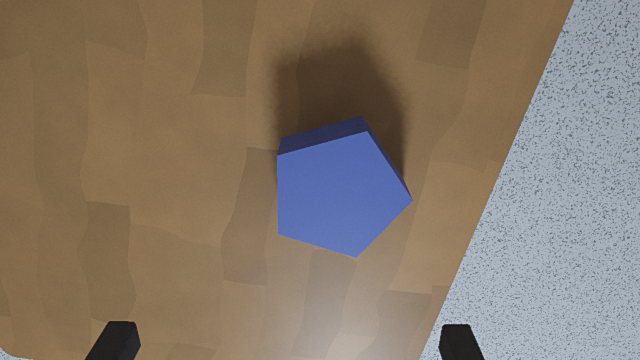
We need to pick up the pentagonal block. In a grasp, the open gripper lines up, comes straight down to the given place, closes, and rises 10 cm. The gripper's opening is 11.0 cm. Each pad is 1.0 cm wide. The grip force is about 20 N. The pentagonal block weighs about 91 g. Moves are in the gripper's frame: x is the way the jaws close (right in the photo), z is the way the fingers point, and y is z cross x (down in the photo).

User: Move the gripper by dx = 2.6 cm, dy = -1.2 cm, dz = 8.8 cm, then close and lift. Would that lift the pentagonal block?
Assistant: Yes
